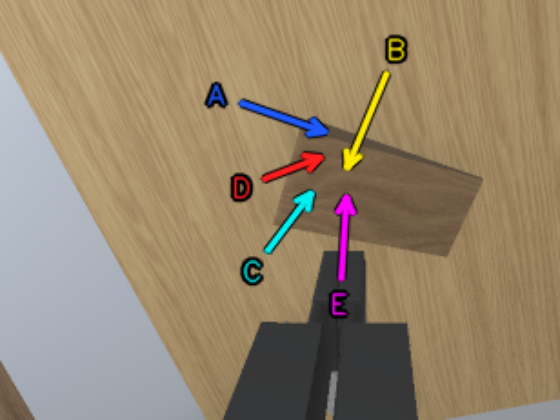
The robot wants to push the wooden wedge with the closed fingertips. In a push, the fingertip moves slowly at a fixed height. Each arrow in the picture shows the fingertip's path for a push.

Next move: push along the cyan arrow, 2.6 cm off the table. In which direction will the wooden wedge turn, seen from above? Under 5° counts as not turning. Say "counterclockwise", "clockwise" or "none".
clockwise

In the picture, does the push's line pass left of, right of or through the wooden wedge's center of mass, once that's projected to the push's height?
Left of it

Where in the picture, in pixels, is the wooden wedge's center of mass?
[357, 189]

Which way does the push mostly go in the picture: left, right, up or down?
up

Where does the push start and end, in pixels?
From [267, 250] to [311, 193]
